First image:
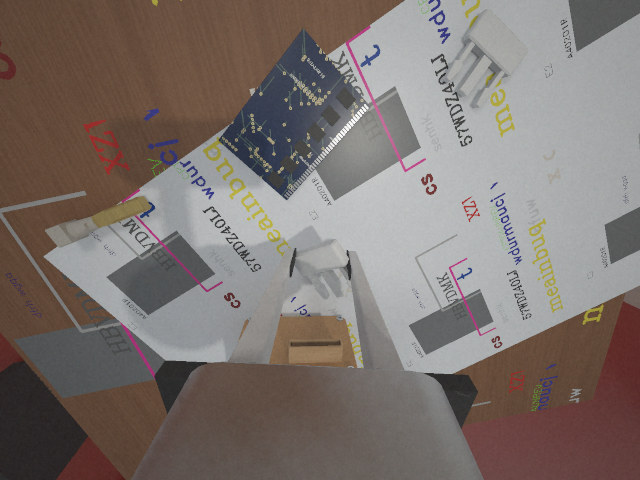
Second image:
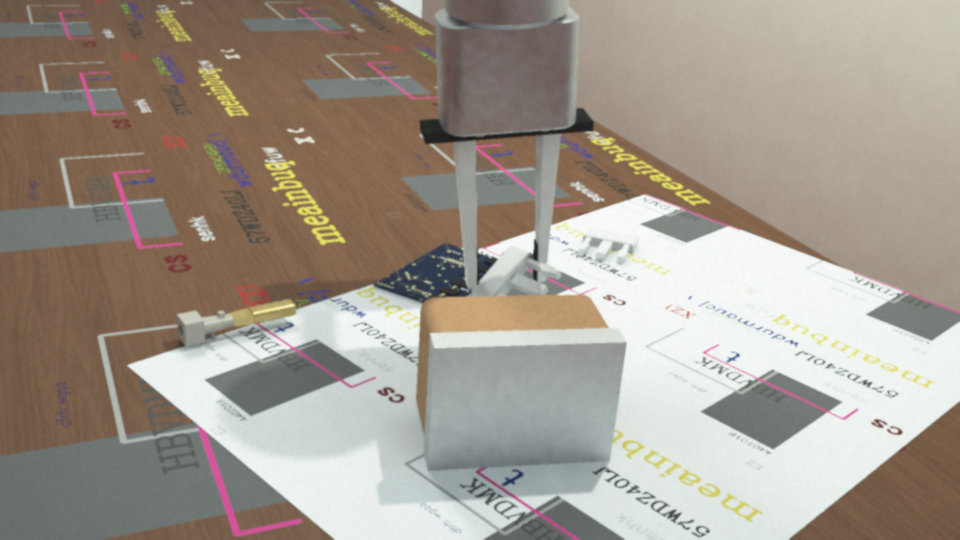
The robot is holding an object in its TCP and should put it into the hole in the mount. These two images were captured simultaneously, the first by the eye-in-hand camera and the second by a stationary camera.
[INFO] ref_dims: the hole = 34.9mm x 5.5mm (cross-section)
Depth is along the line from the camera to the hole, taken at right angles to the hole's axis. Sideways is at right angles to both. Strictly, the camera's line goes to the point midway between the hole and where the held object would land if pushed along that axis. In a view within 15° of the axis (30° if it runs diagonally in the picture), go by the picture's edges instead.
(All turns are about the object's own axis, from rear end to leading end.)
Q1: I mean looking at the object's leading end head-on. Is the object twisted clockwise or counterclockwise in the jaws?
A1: Counterclockwise
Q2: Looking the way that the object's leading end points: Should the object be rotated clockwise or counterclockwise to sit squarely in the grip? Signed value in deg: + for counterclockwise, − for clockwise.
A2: 29
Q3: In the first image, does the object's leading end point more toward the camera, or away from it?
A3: Away
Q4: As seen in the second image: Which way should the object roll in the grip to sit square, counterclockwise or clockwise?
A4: Clockwise
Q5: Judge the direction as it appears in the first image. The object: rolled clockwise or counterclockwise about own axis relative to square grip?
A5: Clockwise
